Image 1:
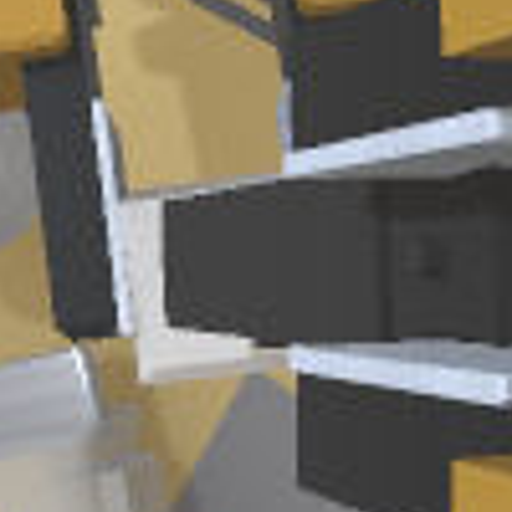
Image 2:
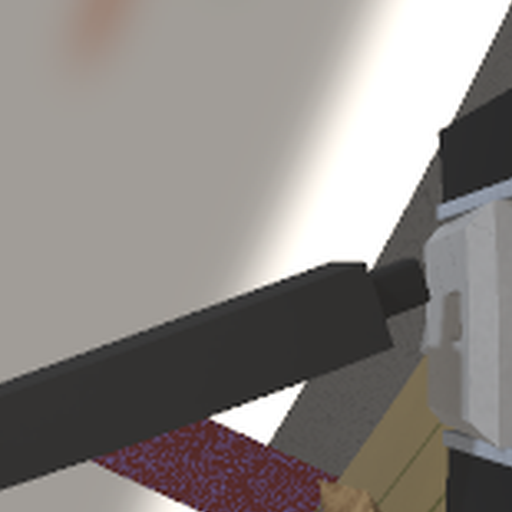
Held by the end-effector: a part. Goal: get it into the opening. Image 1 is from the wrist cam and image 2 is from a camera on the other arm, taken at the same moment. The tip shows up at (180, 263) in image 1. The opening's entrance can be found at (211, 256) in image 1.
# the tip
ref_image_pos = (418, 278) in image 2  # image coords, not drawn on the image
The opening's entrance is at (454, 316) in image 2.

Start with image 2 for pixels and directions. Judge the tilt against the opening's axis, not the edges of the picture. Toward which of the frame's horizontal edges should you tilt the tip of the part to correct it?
Toward the bottom edge

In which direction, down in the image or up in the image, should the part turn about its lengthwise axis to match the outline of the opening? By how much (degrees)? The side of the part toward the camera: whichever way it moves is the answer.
Unclear from this view: somewhere between 17° up and 14° down. I'd look again from closer, or from another side.

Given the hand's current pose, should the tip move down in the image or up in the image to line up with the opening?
Down

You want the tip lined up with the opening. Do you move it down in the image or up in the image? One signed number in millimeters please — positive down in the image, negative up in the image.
3.1

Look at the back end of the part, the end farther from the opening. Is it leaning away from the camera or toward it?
Toward it

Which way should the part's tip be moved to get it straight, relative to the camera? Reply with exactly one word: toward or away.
toward

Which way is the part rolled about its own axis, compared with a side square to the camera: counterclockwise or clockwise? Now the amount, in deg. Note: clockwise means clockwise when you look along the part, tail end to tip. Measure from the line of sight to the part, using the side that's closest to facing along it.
Can't tell exactly from this view: somewhere between 33° clockwise and 0°. A closer look or another angle would help.
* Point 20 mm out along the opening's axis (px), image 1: (215, 280)
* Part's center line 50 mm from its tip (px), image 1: (425, 256)
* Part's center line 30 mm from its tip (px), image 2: (75, 406)
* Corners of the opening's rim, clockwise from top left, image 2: (448, 291), (460, 289), (461, 341), (449, 340)
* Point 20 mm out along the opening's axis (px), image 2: (215, 320)
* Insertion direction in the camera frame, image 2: [0.99, -0.02, -0.17]
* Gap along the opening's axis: 3.1 mm
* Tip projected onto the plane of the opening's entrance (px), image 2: (454, 278)
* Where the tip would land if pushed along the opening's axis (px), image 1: (180, 260)
